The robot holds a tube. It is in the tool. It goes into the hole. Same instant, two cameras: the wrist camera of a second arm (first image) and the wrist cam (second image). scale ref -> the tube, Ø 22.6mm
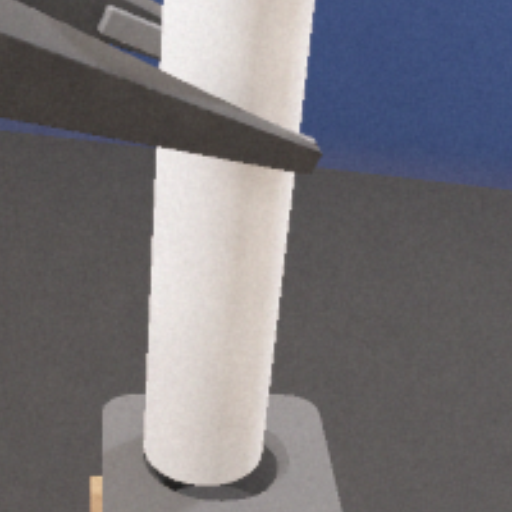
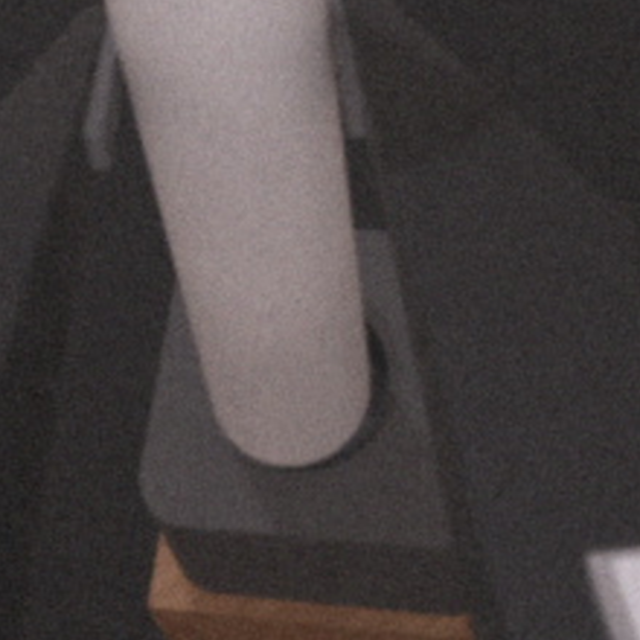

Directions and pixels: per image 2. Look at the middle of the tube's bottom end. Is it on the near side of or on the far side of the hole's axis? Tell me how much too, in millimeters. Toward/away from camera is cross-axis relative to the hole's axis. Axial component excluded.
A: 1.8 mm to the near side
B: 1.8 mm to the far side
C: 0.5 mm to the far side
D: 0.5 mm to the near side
A
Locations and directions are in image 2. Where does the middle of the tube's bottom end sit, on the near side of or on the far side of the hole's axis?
Near side
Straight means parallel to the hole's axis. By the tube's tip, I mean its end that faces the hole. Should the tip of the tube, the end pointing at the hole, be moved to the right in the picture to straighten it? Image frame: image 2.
Yes
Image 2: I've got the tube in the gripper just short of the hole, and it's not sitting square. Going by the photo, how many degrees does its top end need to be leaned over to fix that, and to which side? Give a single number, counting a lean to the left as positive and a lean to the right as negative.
4°
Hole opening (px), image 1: (216, 456)
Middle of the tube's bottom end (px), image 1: (202, 446)
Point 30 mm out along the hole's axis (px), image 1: (224, 320)
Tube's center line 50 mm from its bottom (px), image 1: (221, 217)
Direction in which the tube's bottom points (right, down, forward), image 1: [-0.11, 0.75, 0.65]
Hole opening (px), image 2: (303, 368)
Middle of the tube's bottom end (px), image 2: (289, 381)
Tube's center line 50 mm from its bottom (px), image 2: (248, 166)
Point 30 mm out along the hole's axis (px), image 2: (267, 251)
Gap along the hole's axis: 1.2 mm
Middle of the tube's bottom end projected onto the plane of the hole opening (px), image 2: (291, 385)
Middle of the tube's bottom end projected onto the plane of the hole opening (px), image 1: (202, 451)
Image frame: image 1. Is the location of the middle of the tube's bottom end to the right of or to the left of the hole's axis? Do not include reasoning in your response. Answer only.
Left
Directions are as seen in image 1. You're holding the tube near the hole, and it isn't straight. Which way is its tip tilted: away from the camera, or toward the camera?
away
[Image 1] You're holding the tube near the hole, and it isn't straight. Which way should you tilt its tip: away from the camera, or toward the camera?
toward
